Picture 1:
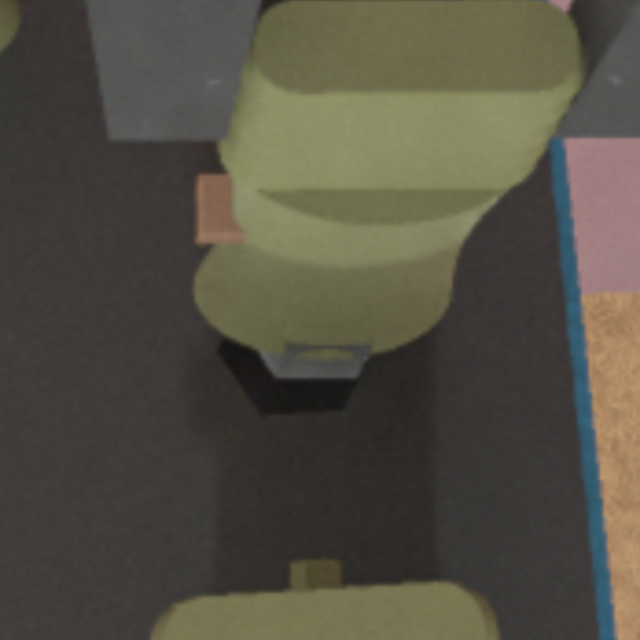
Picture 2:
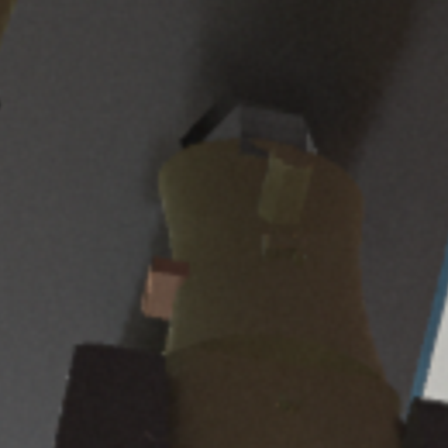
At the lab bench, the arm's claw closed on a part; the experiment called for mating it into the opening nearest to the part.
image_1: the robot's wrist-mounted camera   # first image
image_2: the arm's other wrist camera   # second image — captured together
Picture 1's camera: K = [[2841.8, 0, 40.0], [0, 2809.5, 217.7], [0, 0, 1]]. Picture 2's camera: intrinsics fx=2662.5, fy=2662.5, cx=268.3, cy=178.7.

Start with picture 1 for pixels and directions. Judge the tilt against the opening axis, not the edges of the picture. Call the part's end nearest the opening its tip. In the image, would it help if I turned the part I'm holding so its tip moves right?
Yes
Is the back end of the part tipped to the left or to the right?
right
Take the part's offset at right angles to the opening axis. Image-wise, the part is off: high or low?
High
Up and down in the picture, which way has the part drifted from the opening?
Up
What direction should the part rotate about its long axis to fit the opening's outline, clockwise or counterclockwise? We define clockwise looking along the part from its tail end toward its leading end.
counterclockwise
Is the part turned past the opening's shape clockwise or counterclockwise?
clockwise
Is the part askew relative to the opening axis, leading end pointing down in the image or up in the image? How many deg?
down, 1°
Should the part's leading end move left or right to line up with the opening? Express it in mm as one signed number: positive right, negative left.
-1.2
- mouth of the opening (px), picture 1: (297, 345)
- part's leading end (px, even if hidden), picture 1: (312, 313)
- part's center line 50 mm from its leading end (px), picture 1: (406, 72)
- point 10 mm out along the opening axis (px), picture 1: (295, 312)
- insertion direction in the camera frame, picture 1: [0.10, 0.27, 0.96]
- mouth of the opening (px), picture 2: (244, 152)
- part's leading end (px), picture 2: (258, 158)
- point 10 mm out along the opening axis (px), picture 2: (235, 206)
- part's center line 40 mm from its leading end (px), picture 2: (278, 409)
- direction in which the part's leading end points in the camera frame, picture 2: [-0.04, -0.46, 0.89]
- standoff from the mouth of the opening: 3.4 mm
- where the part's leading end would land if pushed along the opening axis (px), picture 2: (261, 140)
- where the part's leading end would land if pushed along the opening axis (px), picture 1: (313, 324)
